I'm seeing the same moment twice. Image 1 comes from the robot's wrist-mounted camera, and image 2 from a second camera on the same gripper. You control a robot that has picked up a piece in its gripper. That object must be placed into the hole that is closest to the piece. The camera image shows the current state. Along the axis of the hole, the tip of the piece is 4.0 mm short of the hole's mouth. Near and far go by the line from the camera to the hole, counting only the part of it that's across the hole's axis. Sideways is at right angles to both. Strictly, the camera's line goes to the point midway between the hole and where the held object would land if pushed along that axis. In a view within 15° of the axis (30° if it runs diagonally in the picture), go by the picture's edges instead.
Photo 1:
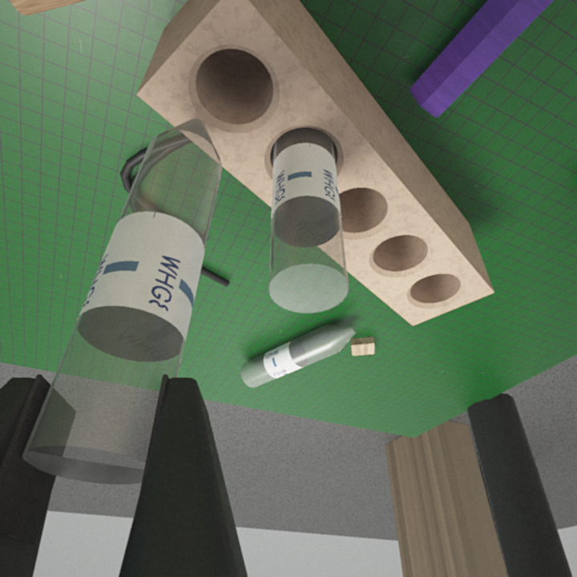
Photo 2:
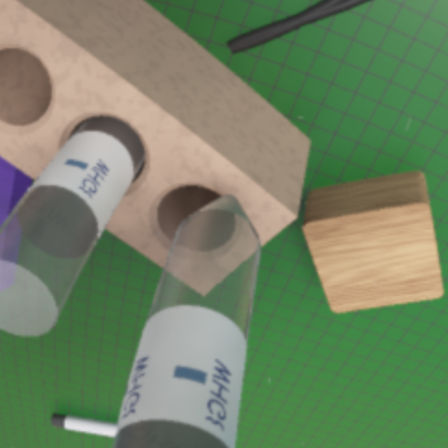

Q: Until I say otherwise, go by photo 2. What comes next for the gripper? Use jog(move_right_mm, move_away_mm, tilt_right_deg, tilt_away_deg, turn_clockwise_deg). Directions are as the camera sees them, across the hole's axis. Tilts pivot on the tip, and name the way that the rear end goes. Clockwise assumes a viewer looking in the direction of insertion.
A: jog(-7.3, 13.9, -2, 1, 0)
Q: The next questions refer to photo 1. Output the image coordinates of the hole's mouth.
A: (234,92)
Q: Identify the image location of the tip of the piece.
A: (196,126)
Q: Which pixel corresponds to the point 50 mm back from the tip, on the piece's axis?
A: (162,236)
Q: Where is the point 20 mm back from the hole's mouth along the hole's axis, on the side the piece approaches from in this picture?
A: (228,128)
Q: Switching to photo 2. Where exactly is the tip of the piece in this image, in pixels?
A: (229,202)
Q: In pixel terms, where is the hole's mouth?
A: (194,223)
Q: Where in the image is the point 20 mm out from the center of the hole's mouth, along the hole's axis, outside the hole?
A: (177,266)
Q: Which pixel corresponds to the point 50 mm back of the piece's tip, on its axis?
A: (196,334)
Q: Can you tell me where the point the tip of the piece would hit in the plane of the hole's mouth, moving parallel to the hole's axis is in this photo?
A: (231,194)
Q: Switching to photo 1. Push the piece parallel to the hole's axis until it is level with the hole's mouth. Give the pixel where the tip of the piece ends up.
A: (197,119)
